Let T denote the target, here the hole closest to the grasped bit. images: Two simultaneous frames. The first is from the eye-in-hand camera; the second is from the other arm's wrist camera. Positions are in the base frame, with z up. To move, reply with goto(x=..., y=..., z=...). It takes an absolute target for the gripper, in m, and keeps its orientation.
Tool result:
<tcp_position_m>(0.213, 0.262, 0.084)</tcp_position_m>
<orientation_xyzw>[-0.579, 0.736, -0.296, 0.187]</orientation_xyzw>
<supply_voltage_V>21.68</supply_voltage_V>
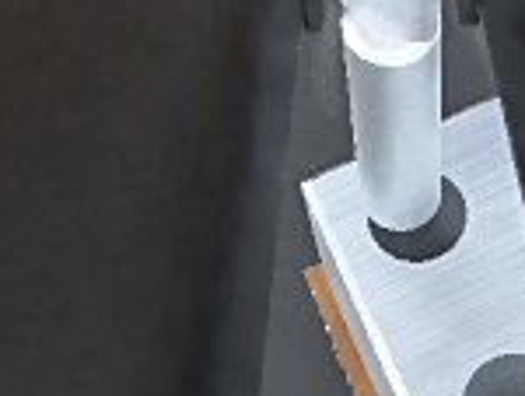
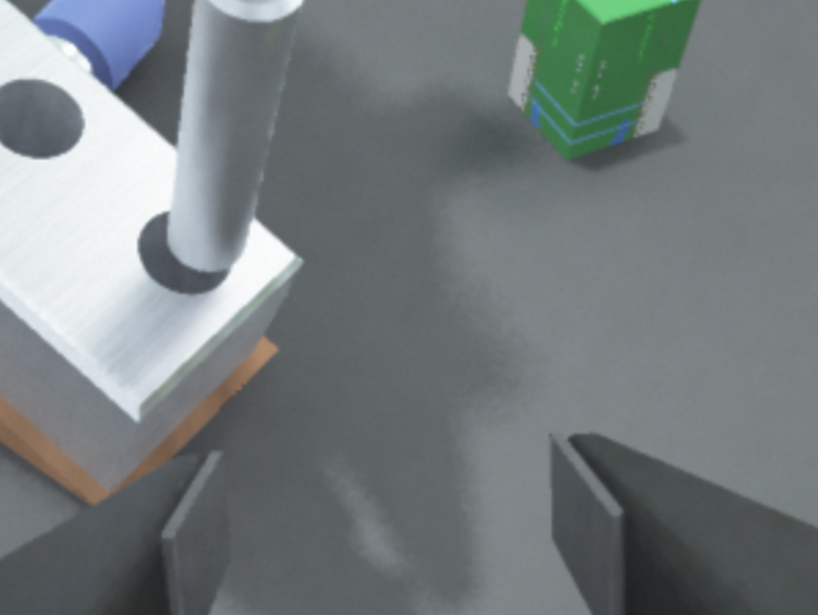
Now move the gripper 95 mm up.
goto(x=0.213, y=0.262, z=0.179)
